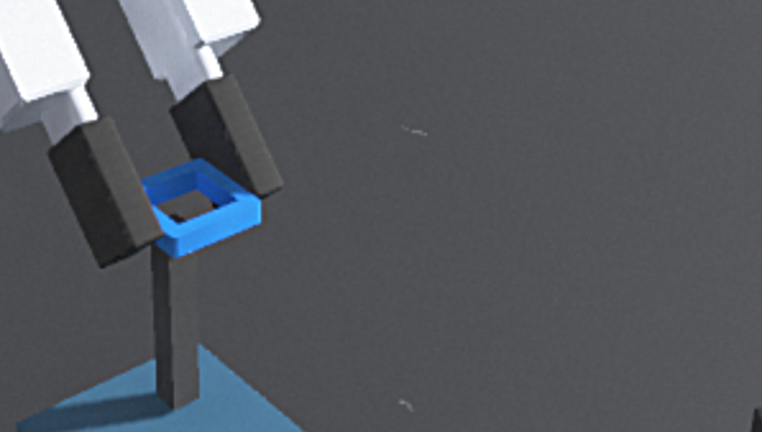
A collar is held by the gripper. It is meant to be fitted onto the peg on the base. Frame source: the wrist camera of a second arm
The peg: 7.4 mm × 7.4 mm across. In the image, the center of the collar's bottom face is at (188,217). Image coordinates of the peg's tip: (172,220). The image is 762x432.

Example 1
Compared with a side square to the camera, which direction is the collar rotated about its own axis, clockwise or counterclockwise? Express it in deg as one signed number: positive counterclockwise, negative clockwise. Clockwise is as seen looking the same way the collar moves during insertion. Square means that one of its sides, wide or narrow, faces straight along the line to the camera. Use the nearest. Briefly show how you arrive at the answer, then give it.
Across its leading end, its midline runs from (143,235) to (230,199)
Square to the camera, that would run from (134,218) to (241,215)
So it's rolled about 34° counterclockwise
Answer: 34

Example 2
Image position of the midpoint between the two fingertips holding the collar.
(193,227)

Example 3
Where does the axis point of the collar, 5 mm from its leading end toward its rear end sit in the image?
(187,198)

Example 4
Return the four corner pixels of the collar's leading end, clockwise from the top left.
(113,211), (200,177), (262,222), (174,259)

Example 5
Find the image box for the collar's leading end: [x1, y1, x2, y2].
[113, 177, 262, 259]

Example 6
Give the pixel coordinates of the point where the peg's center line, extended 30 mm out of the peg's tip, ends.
(168,104)

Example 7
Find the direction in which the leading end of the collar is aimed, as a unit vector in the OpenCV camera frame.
[-0.06, 0.83, 0.56]

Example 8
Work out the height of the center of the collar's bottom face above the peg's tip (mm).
1.4

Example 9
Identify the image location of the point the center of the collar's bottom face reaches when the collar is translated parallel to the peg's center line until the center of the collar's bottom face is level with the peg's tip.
(188,222)

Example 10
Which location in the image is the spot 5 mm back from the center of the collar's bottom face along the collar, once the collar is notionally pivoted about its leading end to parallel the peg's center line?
(187,198)
